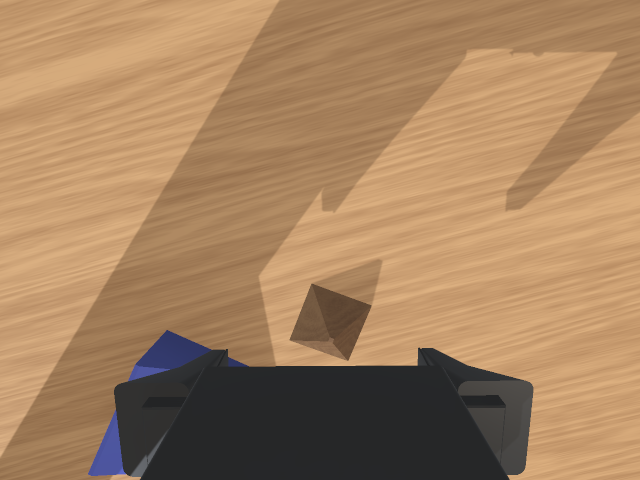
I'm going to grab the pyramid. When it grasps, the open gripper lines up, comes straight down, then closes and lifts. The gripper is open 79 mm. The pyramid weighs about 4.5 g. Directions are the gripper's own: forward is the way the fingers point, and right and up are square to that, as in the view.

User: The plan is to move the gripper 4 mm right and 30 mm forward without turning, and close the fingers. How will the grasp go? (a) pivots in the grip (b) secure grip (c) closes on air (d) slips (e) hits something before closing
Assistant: d
